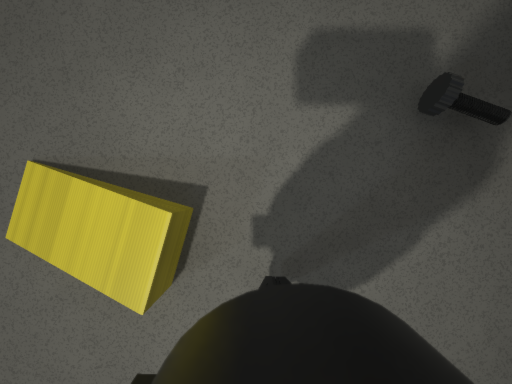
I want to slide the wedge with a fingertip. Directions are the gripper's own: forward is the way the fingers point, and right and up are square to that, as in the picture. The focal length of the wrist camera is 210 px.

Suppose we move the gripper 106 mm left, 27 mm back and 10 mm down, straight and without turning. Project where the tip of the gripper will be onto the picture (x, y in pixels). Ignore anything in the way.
[80, 323]

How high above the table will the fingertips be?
34 mm

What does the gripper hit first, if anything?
The wedge
